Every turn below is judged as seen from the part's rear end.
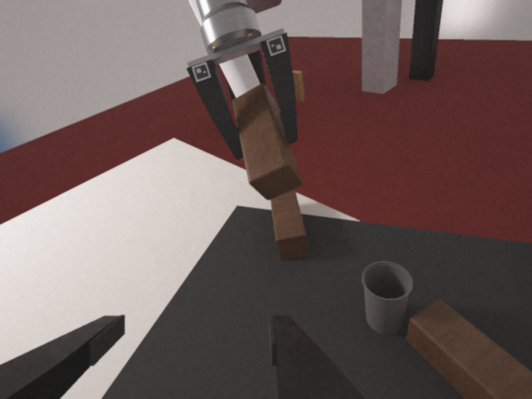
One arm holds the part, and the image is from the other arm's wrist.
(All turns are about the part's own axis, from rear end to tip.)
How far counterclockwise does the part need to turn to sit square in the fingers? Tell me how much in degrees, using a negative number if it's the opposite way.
14
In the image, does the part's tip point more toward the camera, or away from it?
Toward
